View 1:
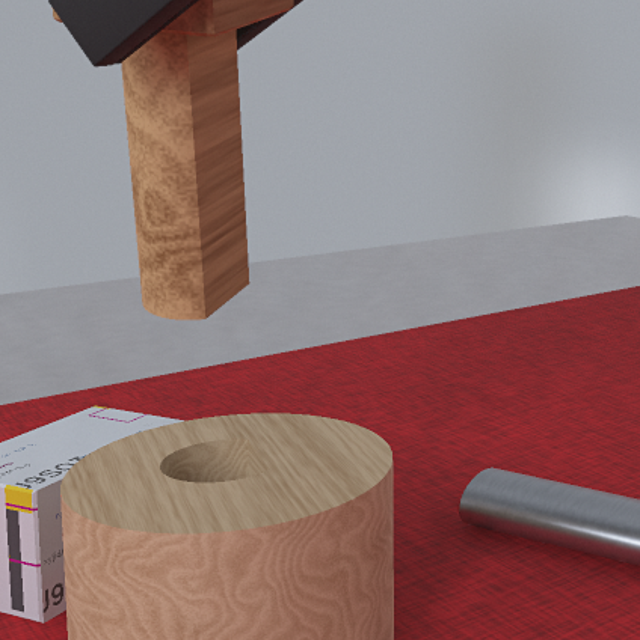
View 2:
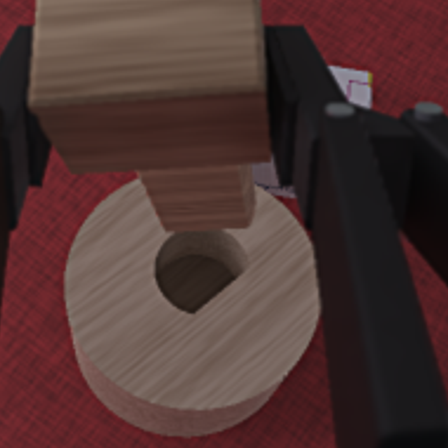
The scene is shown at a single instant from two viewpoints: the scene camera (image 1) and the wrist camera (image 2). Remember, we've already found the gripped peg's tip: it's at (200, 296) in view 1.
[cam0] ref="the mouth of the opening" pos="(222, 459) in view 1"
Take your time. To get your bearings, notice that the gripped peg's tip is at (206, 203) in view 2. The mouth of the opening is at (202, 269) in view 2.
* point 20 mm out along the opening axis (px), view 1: (220, 390)
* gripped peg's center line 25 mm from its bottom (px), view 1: (194, 210)
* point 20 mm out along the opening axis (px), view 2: (207, 248)
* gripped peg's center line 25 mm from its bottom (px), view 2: (196, 171)
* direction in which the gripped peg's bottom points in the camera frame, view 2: [0.15, 0.49, 0.86]
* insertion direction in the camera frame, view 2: [-0.04, 0.56, 0.83]
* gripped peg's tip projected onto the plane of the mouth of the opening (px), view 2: (194, 259)
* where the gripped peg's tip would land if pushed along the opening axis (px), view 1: (205, 462)
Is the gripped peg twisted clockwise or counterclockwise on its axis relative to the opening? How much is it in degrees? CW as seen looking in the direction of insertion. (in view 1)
41° clockwise
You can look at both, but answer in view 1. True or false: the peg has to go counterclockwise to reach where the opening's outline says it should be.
True.
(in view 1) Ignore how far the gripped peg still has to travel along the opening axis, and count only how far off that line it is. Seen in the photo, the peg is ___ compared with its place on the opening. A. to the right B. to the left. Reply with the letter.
B
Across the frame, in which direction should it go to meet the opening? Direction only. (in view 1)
right
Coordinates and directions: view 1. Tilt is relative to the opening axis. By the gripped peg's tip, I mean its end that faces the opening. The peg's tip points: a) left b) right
b
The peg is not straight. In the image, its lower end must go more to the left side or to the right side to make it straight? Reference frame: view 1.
left
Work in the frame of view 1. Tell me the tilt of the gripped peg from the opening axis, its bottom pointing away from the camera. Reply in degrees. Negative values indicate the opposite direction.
11
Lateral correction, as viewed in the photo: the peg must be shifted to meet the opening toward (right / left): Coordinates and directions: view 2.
Right
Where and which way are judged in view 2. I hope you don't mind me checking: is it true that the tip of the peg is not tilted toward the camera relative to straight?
Yes
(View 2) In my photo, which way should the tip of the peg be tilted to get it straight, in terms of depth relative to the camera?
Toward the camera
